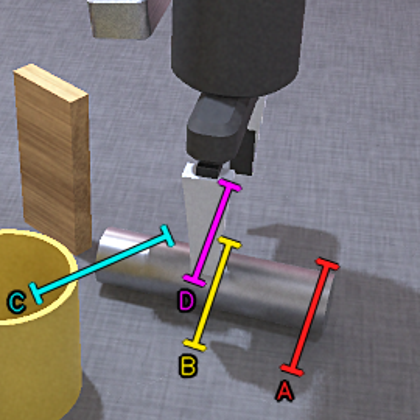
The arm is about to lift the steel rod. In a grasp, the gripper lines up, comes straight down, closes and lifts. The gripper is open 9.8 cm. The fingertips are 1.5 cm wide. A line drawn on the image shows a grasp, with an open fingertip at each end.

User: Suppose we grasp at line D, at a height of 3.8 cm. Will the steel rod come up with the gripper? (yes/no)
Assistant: no
